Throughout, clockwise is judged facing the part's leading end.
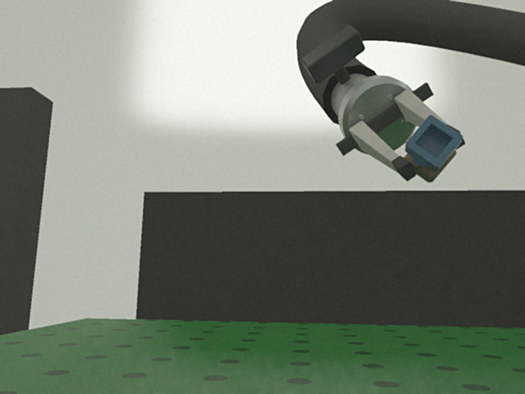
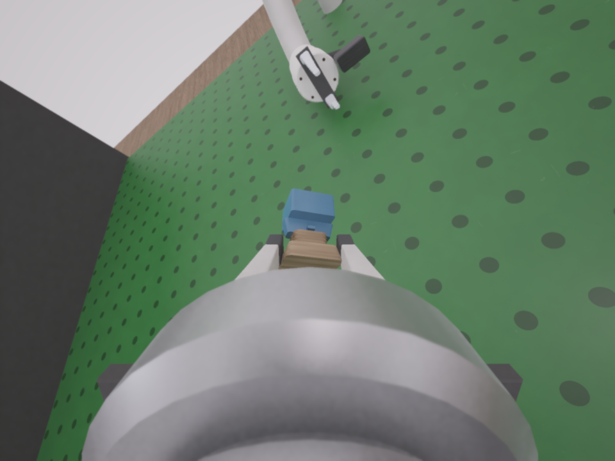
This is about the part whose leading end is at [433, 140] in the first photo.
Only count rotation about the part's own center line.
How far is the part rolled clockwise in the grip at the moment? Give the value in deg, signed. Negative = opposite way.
-17
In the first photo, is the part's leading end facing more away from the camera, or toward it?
toward
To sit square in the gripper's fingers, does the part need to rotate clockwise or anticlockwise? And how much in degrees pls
17° clockwise
